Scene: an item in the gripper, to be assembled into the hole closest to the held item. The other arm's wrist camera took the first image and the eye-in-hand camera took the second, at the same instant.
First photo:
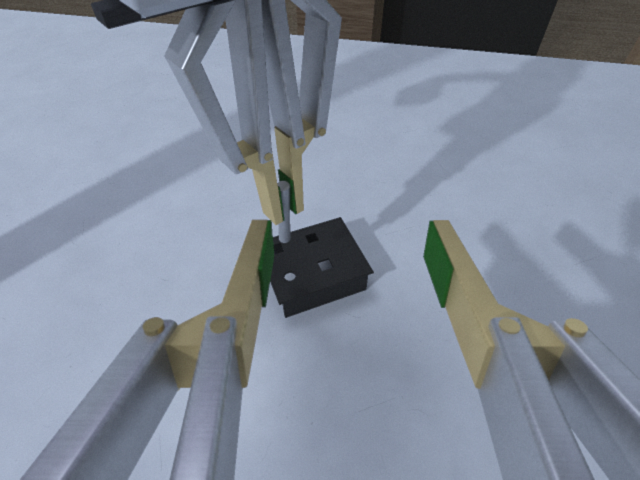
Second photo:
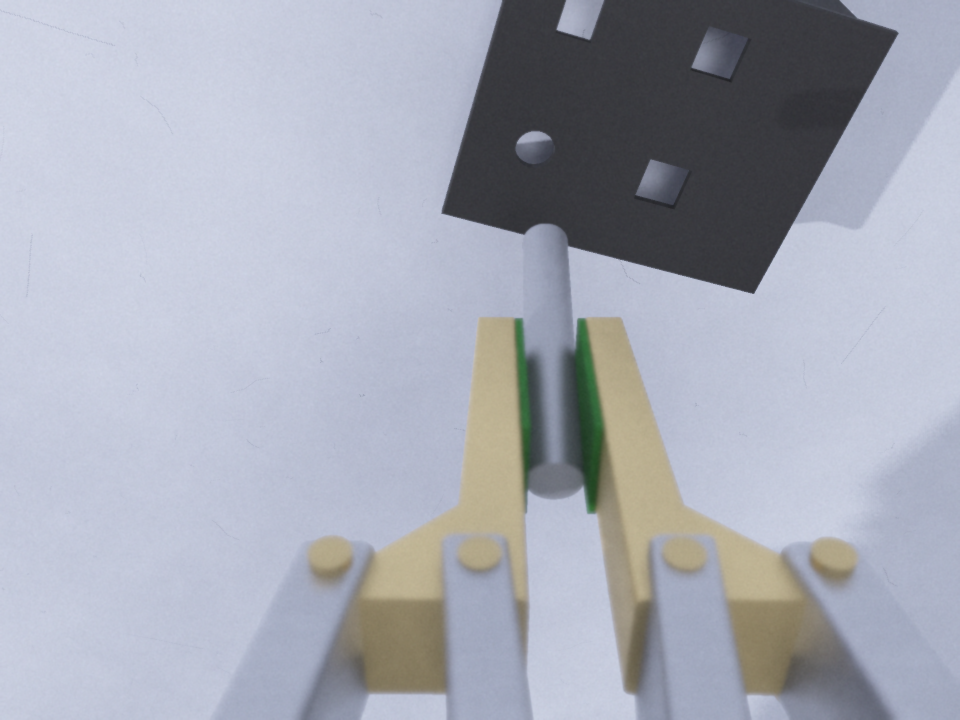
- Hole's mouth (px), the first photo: [289, 275]
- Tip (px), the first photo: [284, 238]
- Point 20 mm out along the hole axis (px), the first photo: [288, 259]
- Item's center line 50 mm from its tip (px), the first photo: [283, 189]
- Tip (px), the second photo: [545, 242]
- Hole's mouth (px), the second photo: [534, 149]
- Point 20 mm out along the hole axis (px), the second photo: [538, 192]
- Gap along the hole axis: 42.4 mm
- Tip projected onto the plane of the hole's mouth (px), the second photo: [536, 142]
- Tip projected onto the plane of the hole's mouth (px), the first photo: [288, 274]
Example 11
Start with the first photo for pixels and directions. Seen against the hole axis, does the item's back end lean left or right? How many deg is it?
Right, 3 degrees
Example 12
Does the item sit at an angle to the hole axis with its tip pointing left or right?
Left
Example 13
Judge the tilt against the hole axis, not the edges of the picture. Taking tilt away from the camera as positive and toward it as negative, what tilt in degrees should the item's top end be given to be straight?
+7°
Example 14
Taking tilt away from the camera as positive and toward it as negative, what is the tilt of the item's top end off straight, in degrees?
-7°
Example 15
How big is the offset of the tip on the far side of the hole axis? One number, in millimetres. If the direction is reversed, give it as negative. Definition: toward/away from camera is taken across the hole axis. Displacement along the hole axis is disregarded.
1.6
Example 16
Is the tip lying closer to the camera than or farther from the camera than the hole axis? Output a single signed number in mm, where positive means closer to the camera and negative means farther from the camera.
-1.6
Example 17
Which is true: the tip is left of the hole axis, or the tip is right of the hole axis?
Left
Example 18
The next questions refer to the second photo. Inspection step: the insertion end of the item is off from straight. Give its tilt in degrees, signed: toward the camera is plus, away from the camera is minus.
7°
